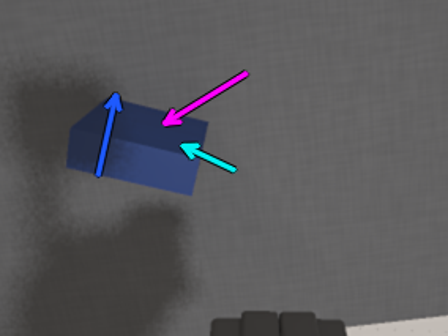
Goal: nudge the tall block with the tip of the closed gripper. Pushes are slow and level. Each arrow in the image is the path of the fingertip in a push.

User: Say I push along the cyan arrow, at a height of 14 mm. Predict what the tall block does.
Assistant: It slides along with almost no turn.

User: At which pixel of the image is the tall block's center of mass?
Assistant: (145, 141)

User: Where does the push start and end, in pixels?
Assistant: From (233, 169) to (183, 145)
